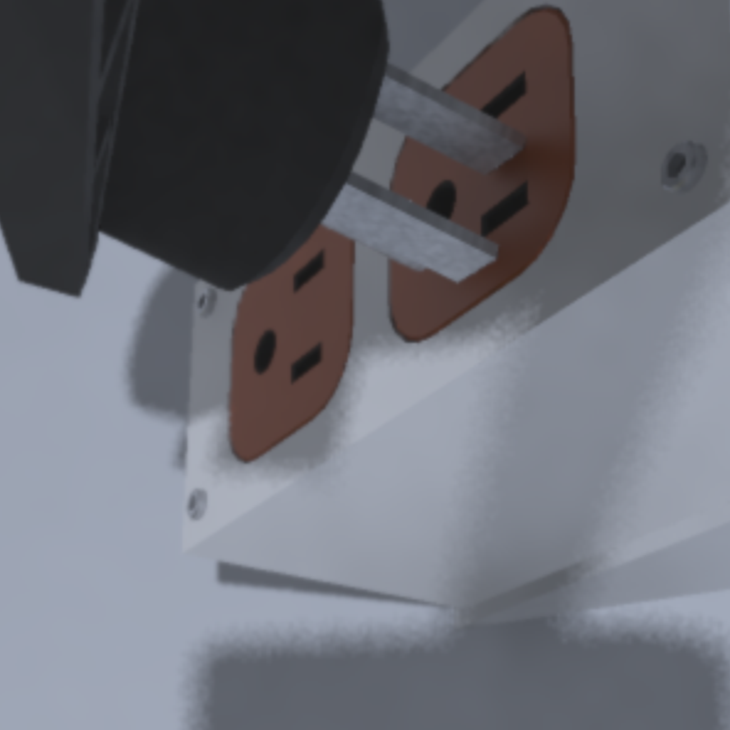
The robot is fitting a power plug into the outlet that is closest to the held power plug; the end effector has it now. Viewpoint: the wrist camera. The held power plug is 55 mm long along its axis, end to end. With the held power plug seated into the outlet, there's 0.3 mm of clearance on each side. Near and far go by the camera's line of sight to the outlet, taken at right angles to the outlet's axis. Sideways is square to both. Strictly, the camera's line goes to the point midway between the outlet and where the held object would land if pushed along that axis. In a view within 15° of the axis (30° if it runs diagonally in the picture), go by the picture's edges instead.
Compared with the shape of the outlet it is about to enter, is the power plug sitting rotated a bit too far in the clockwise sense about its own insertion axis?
Yes

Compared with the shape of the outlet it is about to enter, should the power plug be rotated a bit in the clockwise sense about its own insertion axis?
No

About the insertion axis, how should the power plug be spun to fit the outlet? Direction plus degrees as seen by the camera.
CCW 5°

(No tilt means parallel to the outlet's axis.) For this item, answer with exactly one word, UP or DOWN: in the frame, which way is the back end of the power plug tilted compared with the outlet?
UP

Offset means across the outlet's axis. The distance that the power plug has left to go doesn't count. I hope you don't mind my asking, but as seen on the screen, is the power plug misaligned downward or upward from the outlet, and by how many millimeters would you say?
Downward, 5.0 mm

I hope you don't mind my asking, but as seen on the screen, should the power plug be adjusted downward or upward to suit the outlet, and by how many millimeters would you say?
Upward, 5.0 mm

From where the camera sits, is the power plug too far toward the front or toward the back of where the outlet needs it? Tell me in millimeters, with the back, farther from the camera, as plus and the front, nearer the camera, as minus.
-4.5 mm

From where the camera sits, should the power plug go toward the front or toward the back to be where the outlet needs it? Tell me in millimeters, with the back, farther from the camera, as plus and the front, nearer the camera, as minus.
+4.5 mm

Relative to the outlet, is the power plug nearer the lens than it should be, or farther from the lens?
Nearer

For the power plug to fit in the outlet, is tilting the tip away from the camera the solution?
Yes

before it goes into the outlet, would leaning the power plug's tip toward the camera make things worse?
yes

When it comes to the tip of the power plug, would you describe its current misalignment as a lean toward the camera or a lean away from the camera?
Toward
